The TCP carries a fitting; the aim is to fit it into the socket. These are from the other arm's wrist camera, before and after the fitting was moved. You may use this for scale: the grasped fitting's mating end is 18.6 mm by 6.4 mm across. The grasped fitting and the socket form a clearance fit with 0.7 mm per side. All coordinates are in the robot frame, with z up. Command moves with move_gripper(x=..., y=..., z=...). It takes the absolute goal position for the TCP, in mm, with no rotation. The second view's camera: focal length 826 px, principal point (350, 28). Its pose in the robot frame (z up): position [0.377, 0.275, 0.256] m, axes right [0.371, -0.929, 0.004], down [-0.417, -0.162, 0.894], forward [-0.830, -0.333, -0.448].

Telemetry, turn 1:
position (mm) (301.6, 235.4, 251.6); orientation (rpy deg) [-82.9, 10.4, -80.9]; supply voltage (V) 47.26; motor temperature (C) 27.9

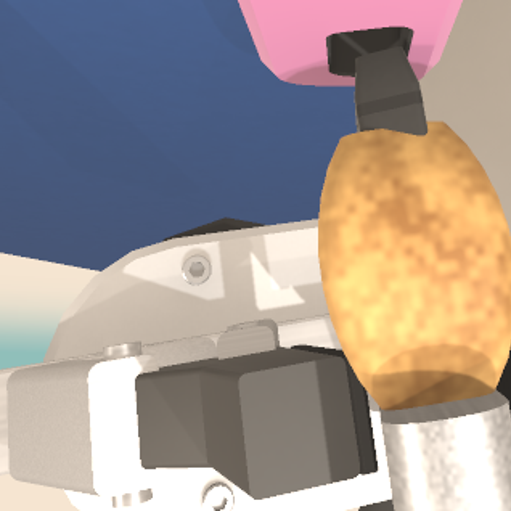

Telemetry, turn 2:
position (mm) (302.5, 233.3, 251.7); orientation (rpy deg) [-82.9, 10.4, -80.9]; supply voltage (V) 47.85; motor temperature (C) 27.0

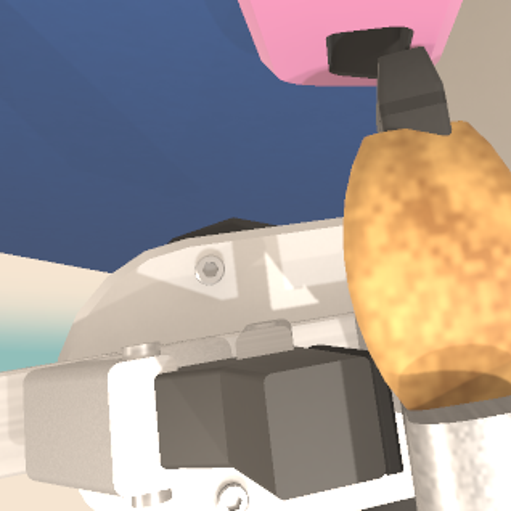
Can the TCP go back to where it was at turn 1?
move_gripper(x=301.6, y=235.4, z=251.6)
